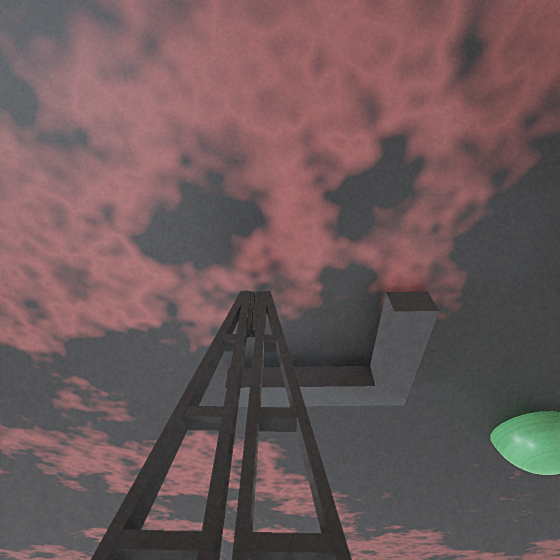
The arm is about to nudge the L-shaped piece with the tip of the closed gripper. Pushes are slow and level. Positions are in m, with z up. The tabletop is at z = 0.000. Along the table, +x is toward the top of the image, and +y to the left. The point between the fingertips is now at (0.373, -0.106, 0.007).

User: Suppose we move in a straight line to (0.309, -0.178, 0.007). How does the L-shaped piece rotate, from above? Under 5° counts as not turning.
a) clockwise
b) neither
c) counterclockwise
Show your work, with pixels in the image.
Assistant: The push goes from (255, 295) to (399, 389).
In the image, it goes mostly right.
The center of mass is at (342, 372).
The push's line passes above the center of mass.
Pushing right, above the center of mass, turns it clockwise.
Answer: a
